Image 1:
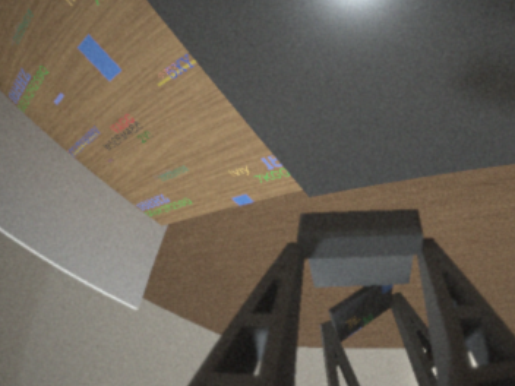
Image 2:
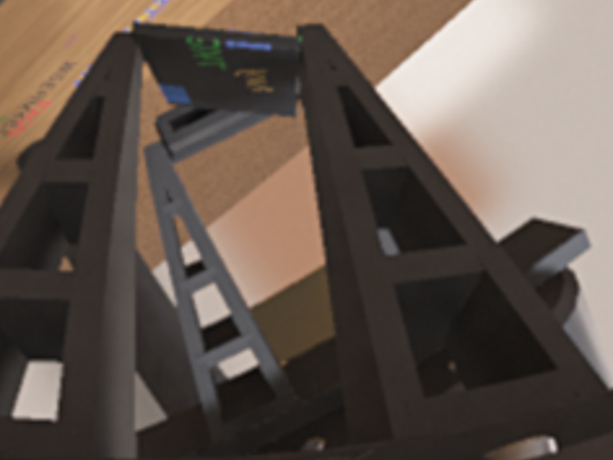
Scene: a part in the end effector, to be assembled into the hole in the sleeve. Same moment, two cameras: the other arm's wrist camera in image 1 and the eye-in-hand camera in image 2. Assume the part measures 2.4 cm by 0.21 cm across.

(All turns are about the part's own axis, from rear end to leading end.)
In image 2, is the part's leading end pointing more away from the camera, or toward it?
Away
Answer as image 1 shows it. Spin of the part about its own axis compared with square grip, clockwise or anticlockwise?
Anticlockwise
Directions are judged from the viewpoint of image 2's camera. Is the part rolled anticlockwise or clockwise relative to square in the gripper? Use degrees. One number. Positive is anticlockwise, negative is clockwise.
-10
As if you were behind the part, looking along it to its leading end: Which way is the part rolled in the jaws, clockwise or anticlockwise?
Clockwise
